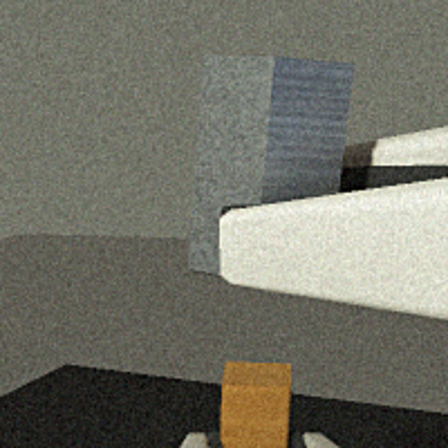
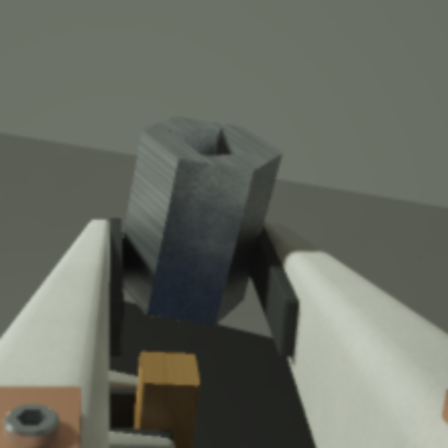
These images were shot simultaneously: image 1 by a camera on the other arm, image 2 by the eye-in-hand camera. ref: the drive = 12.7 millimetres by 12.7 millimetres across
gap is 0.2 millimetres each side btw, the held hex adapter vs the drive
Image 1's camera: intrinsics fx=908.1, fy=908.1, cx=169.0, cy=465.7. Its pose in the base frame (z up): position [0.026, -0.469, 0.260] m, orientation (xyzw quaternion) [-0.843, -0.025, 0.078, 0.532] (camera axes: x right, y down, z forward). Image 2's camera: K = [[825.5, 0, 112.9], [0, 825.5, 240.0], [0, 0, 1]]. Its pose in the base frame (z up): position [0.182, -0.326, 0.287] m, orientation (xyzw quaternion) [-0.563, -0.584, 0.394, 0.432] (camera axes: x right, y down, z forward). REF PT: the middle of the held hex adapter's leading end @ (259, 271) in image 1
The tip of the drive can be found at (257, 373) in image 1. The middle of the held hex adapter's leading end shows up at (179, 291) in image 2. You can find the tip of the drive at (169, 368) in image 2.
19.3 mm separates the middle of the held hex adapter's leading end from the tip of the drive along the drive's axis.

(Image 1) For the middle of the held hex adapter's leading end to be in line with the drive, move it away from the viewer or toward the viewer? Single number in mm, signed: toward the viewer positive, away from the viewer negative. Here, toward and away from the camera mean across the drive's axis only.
+0.5

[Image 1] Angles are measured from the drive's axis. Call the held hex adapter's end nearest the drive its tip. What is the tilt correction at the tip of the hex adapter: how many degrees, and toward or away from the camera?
5° away from the camera

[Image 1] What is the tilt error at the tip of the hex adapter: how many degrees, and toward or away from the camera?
5° toward the camera

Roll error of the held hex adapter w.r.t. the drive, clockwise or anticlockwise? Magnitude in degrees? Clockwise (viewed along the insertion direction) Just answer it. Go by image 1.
Anticlockwise, 27°

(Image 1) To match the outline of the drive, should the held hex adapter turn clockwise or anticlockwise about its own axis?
Clockwise

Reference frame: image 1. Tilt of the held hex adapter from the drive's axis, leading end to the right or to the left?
Left

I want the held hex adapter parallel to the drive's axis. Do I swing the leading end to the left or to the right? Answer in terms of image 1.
Right
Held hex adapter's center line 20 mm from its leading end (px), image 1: (271, 153)
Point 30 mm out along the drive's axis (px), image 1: (263, 210)
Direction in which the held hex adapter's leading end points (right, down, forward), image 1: [-0.06, 0.93, 0.36]
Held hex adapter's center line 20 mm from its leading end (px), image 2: (197, 207)
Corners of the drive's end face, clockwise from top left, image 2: (140, 351), (194, 354), (200, 385), (141, 382)
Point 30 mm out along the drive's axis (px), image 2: (182, 246)
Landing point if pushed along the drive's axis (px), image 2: (171, 367)
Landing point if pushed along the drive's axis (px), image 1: (256, 372)
